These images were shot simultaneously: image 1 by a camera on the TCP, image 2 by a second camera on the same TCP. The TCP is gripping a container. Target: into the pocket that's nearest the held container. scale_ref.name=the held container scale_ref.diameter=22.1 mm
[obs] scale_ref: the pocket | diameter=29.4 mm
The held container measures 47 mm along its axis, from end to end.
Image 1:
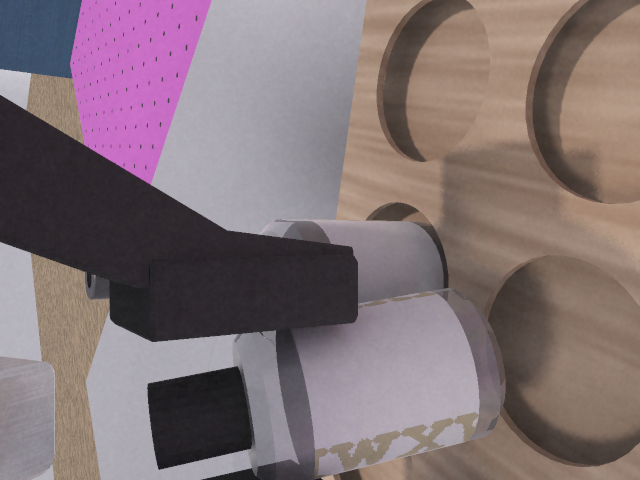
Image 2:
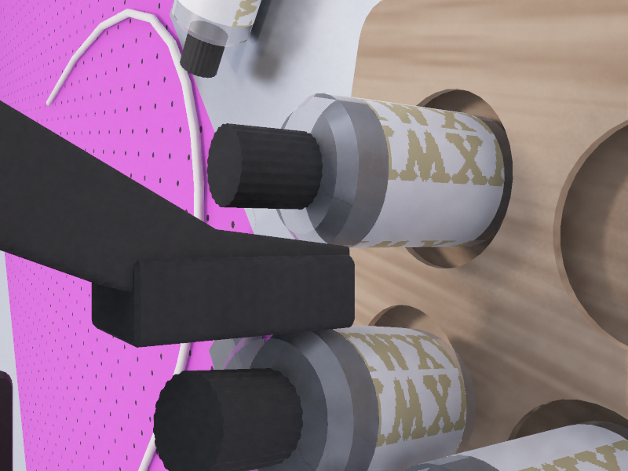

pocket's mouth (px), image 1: (557, 358)
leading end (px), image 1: (472, 358)
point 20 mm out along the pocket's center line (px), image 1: (455, 376)
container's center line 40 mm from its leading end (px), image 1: (204, 415)
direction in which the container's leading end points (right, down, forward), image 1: [0.96, -0.14, 0.25]
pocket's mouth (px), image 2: (405, 388)
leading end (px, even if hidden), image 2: (416, 399)
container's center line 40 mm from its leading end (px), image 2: (233, 420)
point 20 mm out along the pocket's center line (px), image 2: (309, 404)
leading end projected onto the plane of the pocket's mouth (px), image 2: (445, 394)
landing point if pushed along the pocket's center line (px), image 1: (501, 354)

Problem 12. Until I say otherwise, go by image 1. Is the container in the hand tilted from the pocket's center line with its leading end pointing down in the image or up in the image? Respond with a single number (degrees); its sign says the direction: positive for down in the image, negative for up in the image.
-3

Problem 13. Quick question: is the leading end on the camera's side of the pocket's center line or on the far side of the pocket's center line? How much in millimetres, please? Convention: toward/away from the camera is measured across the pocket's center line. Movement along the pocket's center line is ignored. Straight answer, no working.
far side, 10 mm

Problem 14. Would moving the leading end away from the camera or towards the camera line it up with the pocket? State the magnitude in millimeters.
towards, 10 mm

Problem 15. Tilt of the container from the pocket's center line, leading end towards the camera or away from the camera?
towards
